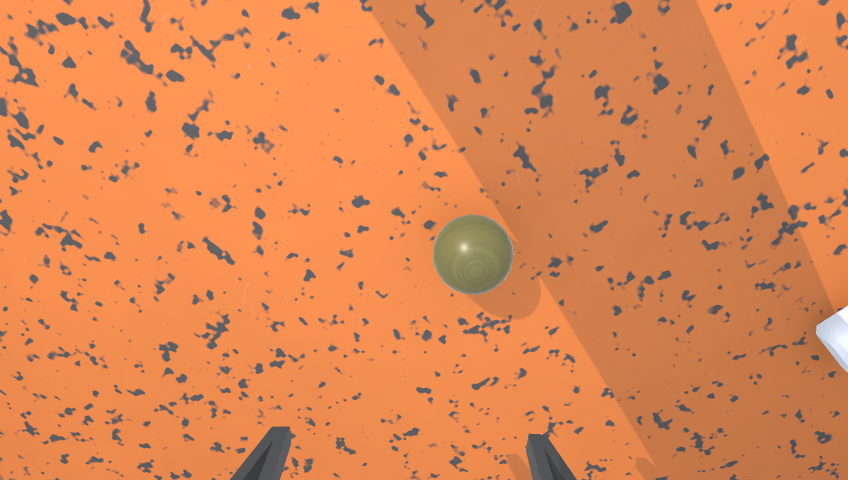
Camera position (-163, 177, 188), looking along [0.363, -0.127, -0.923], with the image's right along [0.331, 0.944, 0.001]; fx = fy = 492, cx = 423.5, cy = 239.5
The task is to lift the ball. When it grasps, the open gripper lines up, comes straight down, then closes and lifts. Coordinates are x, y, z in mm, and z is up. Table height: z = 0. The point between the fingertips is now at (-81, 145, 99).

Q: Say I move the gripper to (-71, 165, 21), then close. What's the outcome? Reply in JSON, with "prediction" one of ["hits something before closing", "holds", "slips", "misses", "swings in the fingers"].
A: {"prediction": "slips"}

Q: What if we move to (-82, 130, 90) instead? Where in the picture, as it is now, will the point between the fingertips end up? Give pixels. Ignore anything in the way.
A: (354, 424)

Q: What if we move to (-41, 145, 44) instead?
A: (449, 403)
